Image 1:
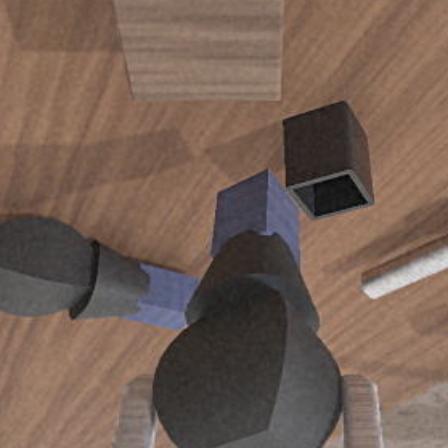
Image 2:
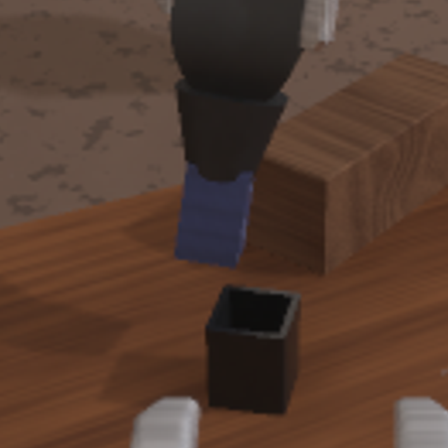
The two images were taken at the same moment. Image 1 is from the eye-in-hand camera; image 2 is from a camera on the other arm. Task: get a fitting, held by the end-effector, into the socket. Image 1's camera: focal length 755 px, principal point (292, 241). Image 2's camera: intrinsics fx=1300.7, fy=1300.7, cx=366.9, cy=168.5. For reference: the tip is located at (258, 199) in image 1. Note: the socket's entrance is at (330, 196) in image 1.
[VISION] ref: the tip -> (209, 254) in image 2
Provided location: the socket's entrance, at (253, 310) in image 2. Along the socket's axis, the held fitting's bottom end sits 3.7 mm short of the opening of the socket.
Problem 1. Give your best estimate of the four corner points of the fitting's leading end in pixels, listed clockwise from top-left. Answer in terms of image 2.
(184, 241), (241, 251), (234, 268), (175, 258)
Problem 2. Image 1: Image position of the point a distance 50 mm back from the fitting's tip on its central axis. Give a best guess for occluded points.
(248, 412)
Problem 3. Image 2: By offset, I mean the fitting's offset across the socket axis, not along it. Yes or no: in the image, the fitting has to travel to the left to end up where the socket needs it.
No
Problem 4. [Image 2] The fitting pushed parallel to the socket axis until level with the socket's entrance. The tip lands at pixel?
(209, 270)
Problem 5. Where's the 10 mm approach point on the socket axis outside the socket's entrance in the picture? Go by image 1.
(334, 238)
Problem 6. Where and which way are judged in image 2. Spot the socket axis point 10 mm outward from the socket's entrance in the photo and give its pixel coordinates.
(253, 265)
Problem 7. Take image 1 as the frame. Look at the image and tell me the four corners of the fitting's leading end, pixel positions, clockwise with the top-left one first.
(219, 191), (268, 168), (297, 206), (250, 227)
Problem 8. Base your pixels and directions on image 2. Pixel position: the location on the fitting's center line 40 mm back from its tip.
(239, 47)
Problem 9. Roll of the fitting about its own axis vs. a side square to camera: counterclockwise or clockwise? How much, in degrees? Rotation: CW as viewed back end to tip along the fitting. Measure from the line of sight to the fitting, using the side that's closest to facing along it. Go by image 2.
clockwise, 6 degrees
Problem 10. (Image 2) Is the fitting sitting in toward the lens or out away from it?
out
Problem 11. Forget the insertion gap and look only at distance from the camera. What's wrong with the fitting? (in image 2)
Too far from the camera.
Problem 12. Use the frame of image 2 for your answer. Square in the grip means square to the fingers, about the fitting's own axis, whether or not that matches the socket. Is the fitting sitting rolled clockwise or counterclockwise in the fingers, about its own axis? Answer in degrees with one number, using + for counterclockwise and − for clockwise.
30
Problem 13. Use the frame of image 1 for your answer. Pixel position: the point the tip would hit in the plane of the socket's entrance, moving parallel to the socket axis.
(258, 183)
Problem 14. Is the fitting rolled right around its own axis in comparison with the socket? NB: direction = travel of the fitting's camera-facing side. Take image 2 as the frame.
yes
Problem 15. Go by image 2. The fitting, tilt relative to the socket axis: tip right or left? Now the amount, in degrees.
left, 9 degrees
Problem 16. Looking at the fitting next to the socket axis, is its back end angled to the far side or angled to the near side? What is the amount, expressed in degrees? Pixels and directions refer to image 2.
far side, 15 degrees
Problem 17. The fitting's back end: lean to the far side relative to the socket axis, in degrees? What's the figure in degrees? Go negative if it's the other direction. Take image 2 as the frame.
15
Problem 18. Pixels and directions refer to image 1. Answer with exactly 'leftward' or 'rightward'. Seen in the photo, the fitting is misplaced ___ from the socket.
leftward
